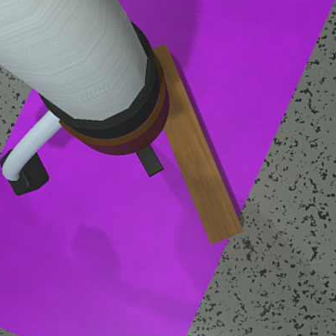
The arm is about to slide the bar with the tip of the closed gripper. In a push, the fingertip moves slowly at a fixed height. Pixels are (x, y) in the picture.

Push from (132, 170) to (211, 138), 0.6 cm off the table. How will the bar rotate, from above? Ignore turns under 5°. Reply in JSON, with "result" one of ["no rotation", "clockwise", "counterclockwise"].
{"result": "counterclockwise"}
